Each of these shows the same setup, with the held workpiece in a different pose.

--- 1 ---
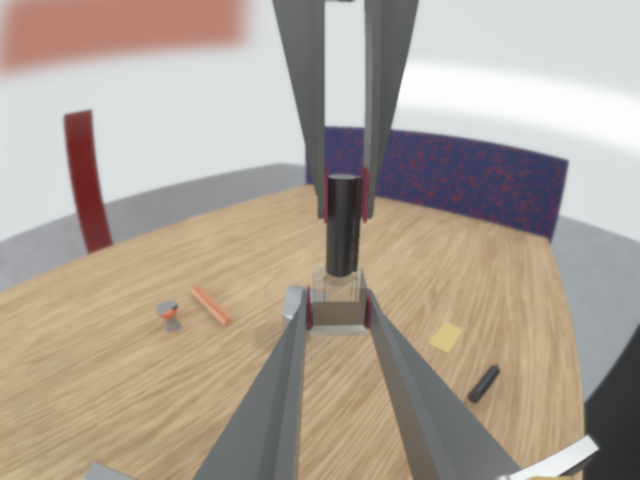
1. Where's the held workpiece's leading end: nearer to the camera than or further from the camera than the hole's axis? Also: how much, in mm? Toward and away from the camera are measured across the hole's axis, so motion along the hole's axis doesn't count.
0.0 mm

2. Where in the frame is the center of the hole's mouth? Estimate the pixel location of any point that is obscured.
[338, 276]

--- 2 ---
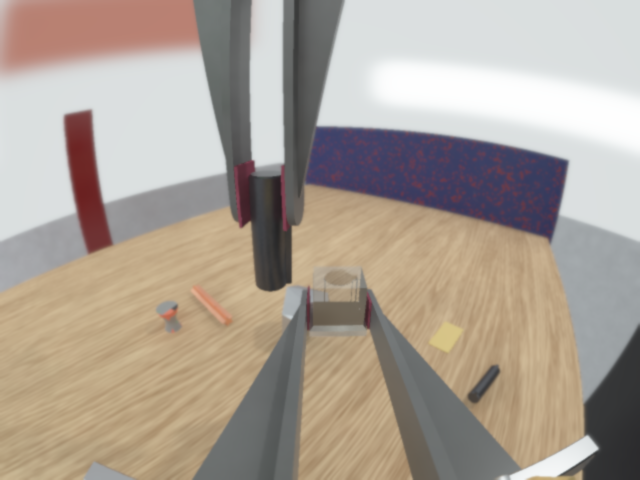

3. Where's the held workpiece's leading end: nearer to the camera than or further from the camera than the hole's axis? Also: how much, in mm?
14.6 mm nearer

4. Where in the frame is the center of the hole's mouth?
[338, 276]

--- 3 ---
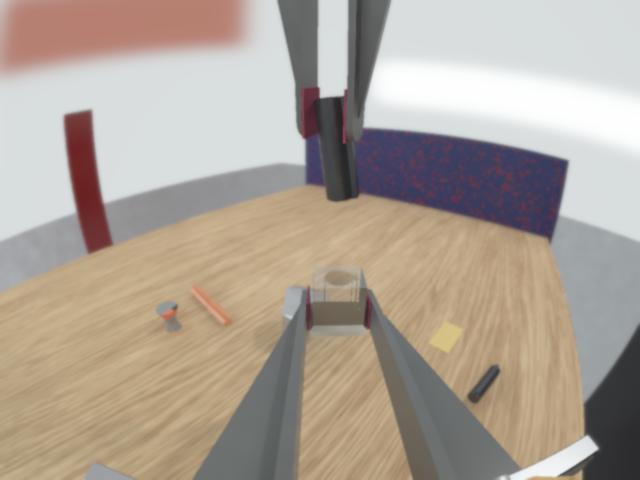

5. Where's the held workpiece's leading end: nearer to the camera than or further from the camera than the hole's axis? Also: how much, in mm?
5.5 mm further

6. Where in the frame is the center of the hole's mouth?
[338, 276]

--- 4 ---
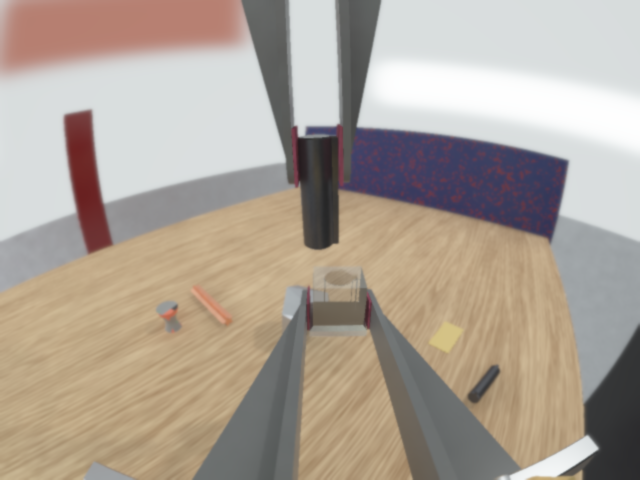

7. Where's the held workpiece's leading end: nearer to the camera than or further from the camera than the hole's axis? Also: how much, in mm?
5.6 mm nearer

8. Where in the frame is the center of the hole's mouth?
[338, 276]

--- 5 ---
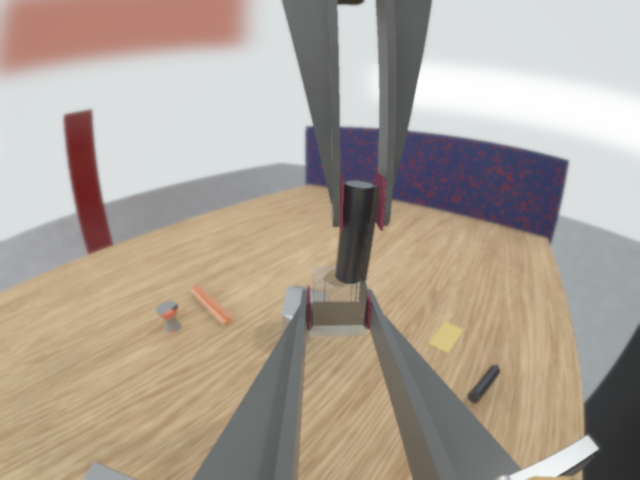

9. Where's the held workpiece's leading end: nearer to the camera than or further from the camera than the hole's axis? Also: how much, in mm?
1.2 mm nearer

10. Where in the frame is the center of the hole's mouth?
[338, 276]

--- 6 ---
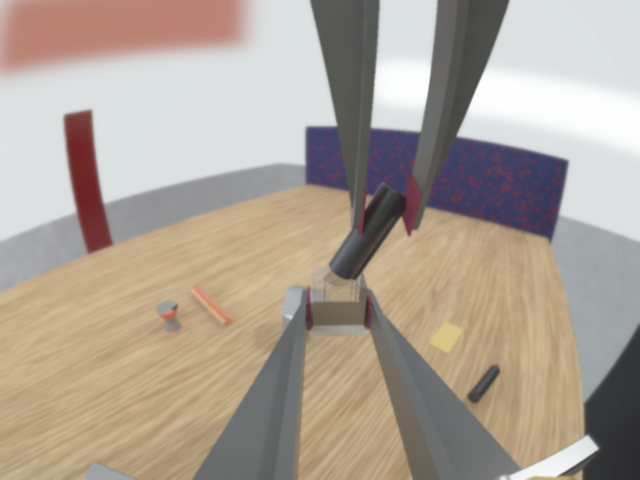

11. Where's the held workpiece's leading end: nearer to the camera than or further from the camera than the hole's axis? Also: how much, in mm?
2.1 mm nearer

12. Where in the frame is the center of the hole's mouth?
[338, 276]

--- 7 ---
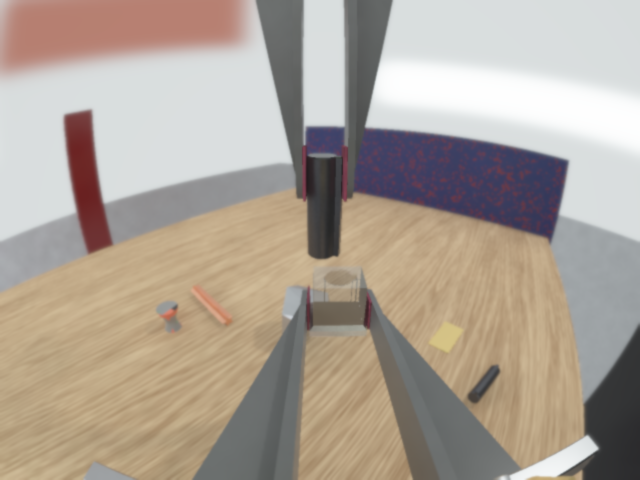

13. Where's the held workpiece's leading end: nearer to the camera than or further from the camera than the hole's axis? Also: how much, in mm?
0.1 mm further

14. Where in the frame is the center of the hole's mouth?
[338, 276]

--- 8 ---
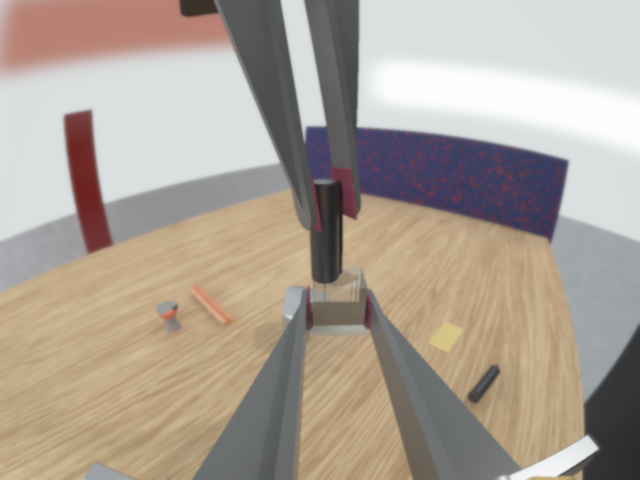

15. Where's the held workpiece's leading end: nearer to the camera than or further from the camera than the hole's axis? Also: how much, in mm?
2.7 mm nearer

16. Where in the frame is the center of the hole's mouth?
[338, 276]
